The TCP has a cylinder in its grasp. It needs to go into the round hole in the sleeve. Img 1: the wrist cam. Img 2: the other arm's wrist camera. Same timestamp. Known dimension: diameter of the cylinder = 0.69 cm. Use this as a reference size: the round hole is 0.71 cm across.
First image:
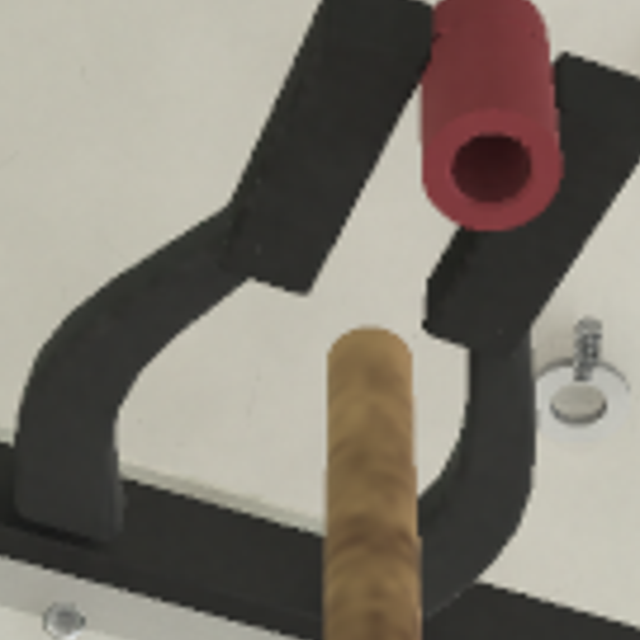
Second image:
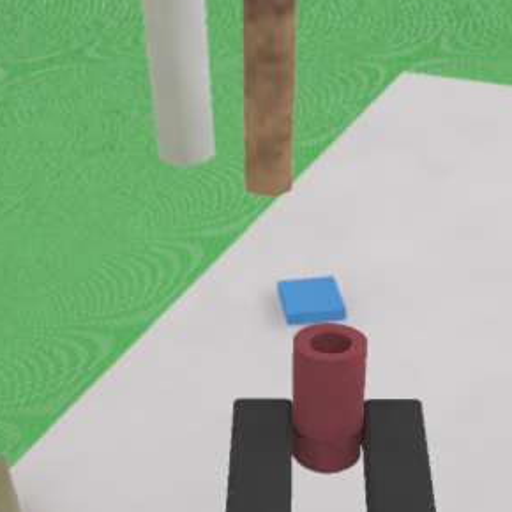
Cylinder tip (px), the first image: x=369, y=361
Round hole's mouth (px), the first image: x=491, y=171
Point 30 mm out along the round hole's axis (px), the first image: x=504, y=371
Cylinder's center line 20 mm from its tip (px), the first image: x=371, y=523
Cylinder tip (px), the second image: x=268, y=186
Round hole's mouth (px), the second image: x=330, y=341
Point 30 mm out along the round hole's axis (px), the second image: x=336, y=164
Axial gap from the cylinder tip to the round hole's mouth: 28.1 mm
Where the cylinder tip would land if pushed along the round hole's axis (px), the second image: x=270, y=353
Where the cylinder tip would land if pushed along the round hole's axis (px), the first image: x=370, y=175
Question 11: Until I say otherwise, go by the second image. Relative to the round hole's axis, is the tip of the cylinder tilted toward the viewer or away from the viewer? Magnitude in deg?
1° away
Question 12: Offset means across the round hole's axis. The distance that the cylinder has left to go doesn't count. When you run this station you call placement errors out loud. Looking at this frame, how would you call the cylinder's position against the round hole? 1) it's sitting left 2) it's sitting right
1
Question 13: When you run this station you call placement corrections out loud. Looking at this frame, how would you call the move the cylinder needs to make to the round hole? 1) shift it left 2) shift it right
2
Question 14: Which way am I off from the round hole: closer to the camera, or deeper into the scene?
Closer to the camera.
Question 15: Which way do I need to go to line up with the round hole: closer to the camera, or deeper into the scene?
Deeper into the scene.
